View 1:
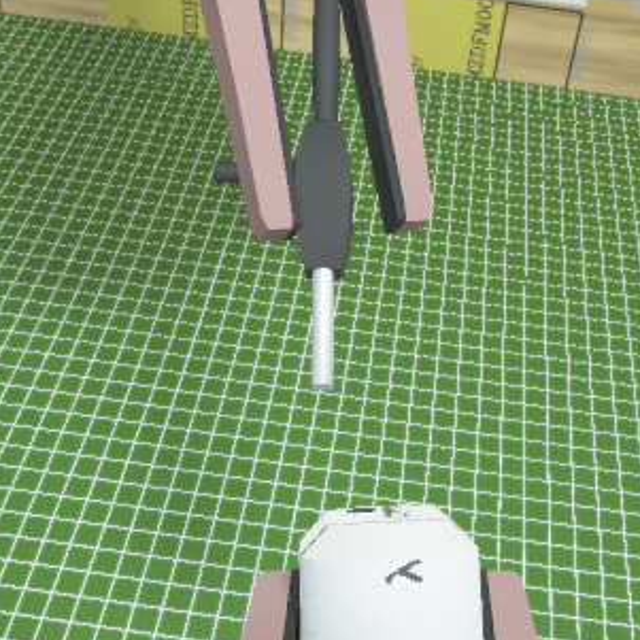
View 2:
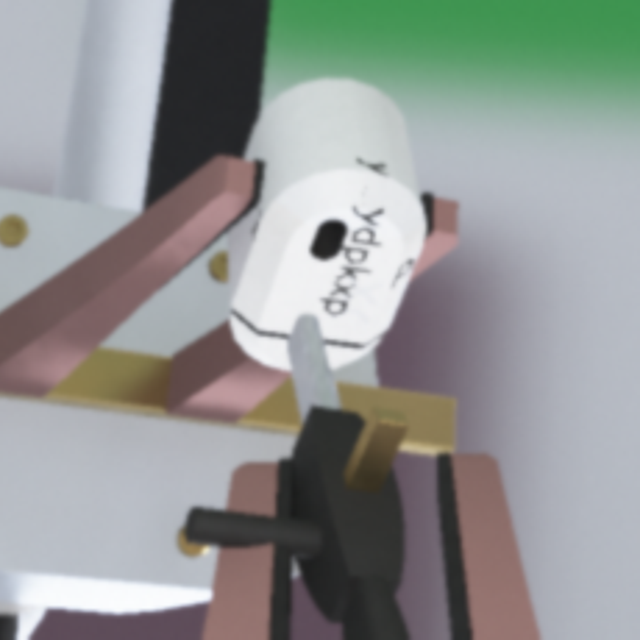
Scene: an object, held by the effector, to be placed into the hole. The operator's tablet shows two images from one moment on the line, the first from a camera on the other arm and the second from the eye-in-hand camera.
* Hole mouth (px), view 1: (360, 510)
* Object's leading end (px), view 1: (322, 387)
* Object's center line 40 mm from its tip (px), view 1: (326, 22)
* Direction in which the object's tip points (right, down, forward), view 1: [0.01, 0.94, -0.34]
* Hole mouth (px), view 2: (328, 240)
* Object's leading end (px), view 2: (302, 332)
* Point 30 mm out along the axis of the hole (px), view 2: (364, 527)
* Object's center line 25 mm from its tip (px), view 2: (358, 573)
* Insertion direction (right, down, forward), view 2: [-0.12, -0.51, 0.85]
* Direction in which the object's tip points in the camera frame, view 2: [-0.20, -0.40, 0.90]
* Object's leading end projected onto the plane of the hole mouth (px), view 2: (292, 233)
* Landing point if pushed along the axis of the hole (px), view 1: (325, 512)

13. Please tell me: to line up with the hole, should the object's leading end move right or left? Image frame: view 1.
Right

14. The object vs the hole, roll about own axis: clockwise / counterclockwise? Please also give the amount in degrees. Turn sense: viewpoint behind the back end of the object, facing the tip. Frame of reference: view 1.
Clockwise, 5°

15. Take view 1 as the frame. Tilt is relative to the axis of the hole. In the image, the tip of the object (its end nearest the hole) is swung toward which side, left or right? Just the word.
left

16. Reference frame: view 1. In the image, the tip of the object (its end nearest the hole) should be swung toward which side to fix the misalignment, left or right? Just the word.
right

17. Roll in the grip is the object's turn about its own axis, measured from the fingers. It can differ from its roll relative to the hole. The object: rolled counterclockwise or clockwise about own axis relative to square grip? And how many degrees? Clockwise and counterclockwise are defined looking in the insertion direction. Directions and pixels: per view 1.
Clockwise, 22°

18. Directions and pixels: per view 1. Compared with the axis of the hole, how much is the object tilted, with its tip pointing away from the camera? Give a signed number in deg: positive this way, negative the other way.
-8

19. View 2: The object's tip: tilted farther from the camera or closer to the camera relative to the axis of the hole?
Farther

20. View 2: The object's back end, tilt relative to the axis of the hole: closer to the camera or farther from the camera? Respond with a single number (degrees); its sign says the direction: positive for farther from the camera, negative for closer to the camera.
-7
